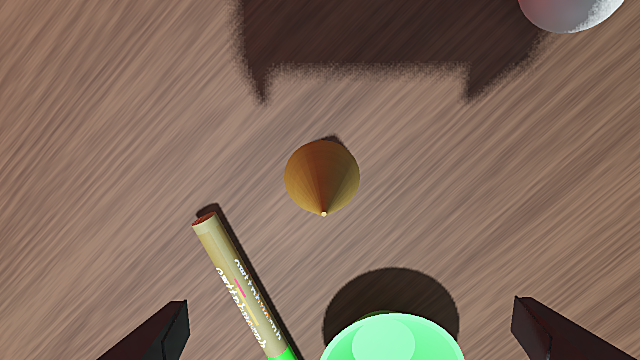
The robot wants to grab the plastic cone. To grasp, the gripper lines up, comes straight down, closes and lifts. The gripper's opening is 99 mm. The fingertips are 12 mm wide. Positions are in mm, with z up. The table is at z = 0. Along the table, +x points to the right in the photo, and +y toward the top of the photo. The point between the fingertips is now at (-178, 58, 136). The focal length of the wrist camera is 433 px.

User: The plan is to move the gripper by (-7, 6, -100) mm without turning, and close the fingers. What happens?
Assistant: It's held firmly, and lifts cleanly.

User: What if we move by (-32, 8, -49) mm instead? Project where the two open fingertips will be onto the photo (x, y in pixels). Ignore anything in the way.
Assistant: (141, 232) and (384, 229)

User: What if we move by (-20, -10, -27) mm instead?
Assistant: (157, 297) and (423, 294)

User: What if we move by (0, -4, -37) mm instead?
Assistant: (216, 271) and (469, 268)

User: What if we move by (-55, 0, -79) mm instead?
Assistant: (119, 223) and (326, 221)
